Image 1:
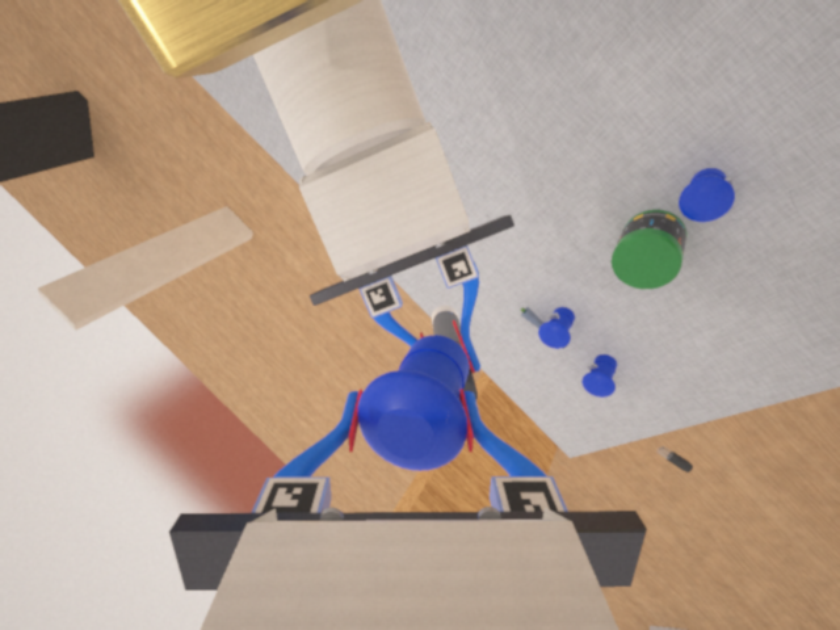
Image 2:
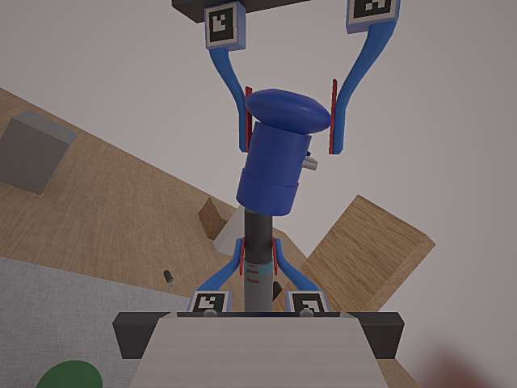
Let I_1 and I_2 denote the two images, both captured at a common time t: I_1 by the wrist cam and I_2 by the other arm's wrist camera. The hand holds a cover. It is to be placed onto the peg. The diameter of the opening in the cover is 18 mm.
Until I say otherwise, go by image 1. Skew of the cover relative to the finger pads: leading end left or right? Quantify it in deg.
15° right
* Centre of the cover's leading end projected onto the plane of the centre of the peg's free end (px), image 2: (263, 223)
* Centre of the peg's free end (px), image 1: (460, 395)

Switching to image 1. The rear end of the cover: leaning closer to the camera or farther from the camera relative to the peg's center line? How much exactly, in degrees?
3° closer
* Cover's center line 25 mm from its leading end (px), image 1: (424, 393)
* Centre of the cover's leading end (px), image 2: (263, 203)
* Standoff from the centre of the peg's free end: 10.1 mm

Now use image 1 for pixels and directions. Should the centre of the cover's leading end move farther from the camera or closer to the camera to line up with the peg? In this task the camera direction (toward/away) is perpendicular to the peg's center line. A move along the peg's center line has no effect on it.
Farther
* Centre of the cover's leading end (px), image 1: (437, 363)
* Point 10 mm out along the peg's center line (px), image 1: (462, 407)
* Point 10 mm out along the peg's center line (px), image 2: (258, 192)
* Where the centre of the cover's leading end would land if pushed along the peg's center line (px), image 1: (436, 353)
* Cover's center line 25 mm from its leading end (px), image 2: (276, 154)
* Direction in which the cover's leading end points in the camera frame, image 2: [-0.24, 0.92, 0.31]
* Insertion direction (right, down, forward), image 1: [-0.02, -0.36, 0.93]
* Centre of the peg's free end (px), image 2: (258, 209)

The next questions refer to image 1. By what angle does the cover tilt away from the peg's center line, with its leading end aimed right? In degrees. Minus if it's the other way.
15

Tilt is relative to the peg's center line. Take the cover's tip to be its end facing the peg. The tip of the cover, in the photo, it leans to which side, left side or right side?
right

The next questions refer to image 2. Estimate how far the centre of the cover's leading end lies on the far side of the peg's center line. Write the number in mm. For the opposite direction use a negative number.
-25.7

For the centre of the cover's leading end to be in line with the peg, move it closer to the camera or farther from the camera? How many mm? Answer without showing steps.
25.7 mm farther
